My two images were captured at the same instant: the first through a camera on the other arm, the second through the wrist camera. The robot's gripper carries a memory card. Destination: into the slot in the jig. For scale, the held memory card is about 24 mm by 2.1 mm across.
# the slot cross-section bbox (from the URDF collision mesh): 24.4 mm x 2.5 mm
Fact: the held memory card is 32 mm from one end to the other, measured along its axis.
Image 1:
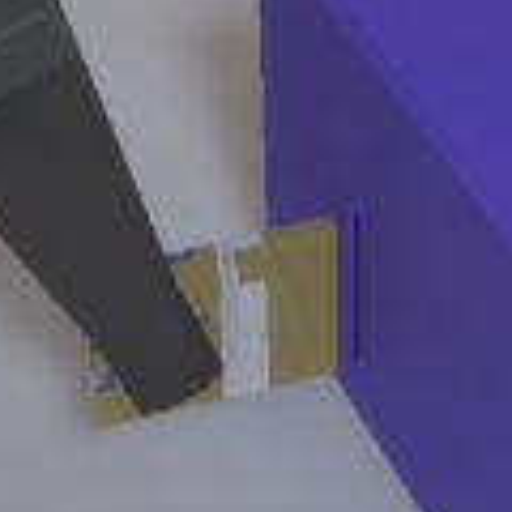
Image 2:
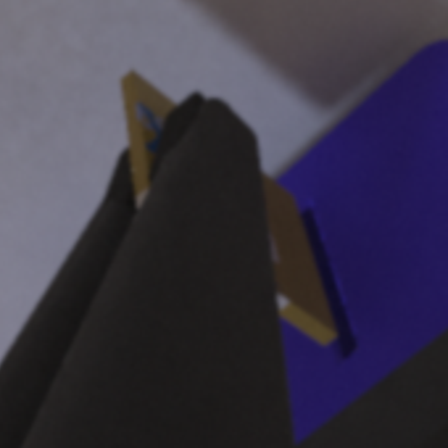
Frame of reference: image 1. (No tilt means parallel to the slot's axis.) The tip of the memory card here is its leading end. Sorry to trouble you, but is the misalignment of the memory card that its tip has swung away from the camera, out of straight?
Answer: No
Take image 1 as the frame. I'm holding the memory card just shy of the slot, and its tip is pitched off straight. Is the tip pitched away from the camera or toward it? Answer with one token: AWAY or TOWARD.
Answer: TOWARD
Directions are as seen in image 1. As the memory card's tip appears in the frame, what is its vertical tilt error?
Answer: Tip tilted down
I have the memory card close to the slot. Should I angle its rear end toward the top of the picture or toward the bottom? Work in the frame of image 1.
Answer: Bottom
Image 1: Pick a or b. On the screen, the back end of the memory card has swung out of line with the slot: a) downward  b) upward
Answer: b
